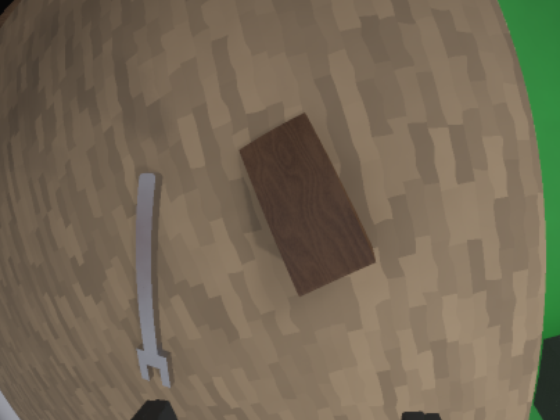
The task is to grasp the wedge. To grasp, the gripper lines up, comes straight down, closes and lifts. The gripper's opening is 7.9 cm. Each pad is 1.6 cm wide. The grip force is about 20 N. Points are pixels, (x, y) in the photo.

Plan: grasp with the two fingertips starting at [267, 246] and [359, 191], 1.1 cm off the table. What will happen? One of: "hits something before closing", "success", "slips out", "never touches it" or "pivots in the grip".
success
